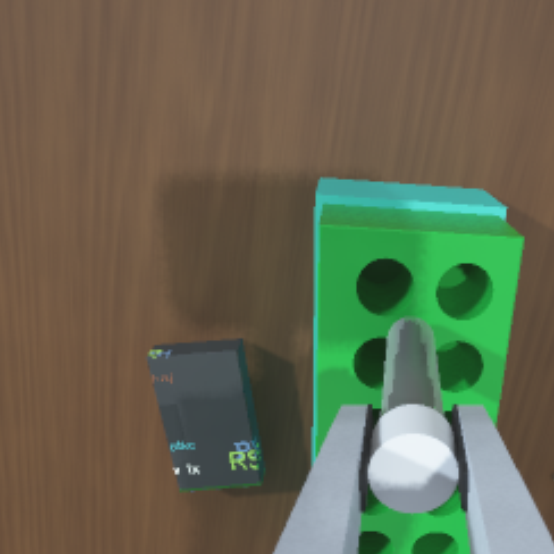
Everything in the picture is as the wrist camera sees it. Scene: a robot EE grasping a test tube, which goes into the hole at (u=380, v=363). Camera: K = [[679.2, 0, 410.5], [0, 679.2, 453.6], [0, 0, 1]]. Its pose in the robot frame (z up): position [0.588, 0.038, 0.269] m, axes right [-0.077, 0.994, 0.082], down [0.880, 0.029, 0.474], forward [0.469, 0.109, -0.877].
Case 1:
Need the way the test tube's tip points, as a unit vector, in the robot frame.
[0.03, 0.08, -1.00]
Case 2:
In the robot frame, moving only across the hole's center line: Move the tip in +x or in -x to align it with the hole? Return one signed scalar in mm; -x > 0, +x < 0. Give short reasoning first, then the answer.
Move right ≈ -11.1 mm, along [-0.24, 0.97, 0.00]
Move away from the camera ≈ 8.4 mm, along [0.97, 0.24, 0.00]
x: -11.1 × -0.24 + 8.4 × 0.97 = 10.8 mm
Final answer: -10.8
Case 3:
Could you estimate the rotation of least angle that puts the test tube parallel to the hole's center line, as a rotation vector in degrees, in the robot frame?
[-5, 2, 0]
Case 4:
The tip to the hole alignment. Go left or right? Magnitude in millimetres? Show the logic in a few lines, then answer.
Tip at [410, 338], hole at [380, 363]
Gap along the axis ≈ 4.7 mm
Pushed straight in, it lands at [409, 333]
Its miss has a component of 33.8 px right
Scale that way ≈ 3.05 px/mm
Offset = 33.8 / 3.05 = 11.1 mm
Final answer: Left, 11.1 mm
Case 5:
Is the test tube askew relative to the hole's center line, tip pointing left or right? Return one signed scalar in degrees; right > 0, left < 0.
4
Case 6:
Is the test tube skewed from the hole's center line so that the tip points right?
Yes
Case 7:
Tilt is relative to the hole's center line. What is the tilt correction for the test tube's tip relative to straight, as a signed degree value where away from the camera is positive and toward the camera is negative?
-3°
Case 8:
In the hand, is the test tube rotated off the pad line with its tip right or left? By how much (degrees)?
0 deg
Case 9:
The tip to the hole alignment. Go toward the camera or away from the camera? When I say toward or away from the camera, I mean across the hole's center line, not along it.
Away
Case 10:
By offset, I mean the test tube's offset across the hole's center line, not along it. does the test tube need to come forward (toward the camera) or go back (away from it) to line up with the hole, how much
back, 8.4 mm
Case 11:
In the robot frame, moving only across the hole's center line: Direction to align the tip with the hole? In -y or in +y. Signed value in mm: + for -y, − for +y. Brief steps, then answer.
Move right ≈ -11.1 mm, along [-0.24, 0.97, 0.00]
Move away from the camera ≈ 8.4 mm, along [0.97, 0.24, 0.00]
y: -11.1 × 0.97 + 8.4 × 0.24 = -8.8 mm
Final answer: 8.8
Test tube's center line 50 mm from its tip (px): [411, 396]
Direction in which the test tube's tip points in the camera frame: [-0.01, -0.44, 0.90]
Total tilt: 5 deg
